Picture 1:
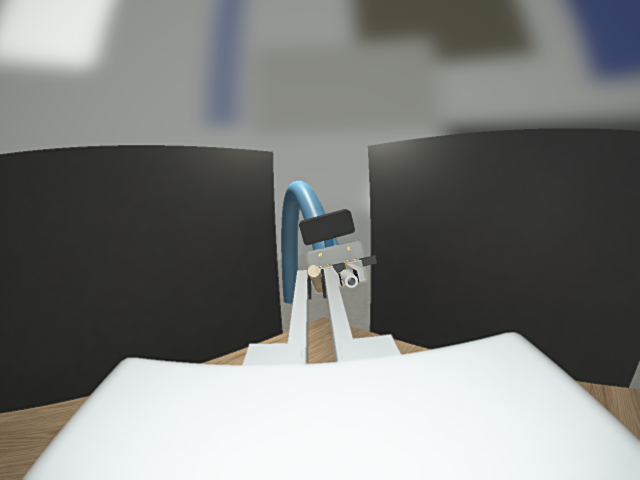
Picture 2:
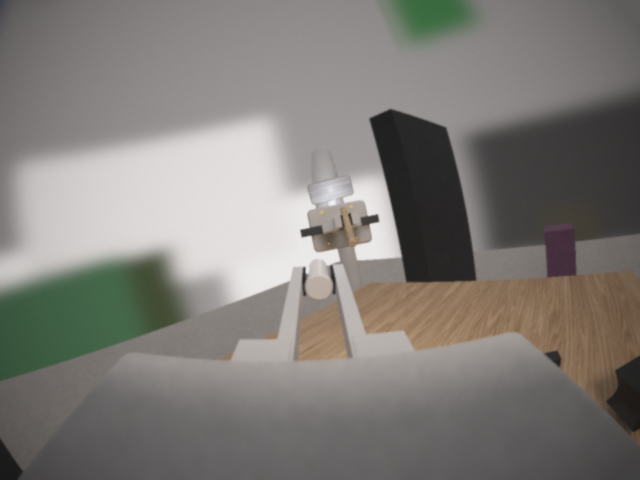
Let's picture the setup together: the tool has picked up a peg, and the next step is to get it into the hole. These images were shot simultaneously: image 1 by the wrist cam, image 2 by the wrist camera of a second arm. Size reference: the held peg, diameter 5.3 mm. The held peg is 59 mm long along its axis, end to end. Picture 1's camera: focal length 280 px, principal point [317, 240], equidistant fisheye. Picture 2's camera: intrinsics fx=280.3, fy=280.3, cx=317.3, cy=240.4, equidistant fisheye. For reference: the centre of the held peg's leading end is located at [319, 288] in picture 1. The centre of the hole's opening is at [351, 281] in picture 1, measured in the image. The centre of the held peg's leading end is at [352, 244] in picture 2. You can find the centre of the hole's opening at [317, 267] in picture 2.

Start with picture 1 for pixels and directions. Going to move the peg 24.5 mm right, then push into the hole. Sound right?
Not yet. Tilt the peg's tail end 4 deg right and 17 deg down in the image, pivoting on its leading end. Then make that move, and push it straight in.
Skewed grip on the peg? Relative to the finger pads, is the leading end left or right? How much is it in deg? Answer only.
Right, 3 deg
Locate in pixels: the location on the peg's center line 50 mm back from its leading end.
[315, 274]
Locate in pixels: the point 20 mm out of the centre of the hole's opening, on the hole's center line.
[355, 285]
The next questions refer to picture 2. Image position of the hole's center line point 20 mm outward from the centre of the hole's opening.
[317, 257]
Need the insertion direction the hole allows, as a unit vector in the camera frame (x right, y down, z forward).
[0.02, 0.22, -0.98]
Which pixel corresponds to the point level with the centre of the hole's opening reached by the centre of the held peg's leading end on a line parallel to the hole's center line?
[360, 256]
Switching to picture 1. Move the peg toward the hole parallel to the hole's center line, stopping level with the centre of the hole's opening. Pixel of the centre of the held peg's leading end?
[318, 282]
